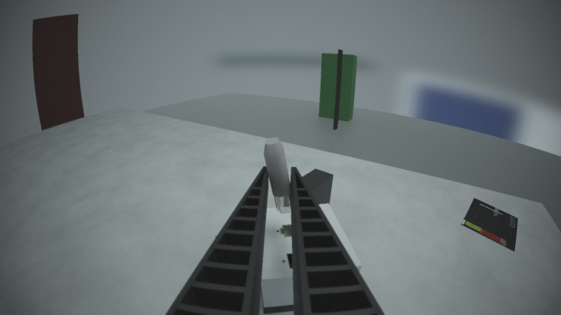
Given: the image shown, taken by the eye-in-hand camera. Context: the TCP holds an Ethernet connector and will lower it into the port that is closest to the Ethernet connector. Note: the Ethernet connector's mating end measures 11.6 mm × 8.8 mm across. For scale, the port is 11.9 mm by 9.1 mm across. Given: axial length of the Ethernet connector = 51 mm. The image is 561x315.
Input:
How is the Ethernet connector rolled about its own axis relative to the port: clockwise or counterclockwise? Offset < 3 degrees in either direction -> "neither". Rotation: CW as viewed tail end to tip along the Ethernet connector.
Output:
clockwise
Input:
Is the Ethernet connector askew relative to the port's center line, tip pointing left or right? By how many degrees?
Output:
right, 10 degrees
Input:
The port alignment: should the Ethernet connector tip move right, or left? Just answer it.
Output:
right
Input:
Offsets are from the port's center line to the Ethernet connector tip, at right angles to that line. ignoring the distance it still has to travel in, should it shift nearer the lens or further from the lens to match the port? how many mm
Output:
further from the lens, 4.0 mm
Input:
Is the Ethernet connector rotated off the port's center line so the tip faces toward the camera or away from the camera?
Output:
away
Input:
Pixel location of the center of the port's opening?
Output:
(289, 230)
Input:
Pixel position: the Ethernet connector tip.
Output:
(285, 208)
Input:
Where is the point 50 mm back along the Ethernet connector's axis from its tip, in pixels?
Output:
(272, 141)
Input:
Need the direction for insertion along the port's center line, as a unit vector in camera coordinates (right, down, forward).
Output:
[-0.02, 0.93, 0.37]
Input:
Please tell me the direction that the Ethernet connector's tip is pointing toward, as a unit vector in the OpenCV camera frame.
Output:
[0.16, 0.88, 0.44]
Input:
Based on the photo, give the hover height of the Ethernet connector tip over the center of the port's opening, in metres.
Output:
0.0237 m
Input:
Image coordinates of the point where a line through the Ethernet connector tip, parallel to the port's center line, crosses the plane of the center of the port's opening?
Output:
(284, 233)
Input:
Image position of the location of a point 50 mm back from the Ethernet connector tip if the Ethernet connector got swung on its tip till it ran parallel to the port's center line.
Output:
(287, 137)
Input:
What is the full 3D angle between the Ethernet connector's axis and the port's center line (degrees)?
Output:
11 degrees
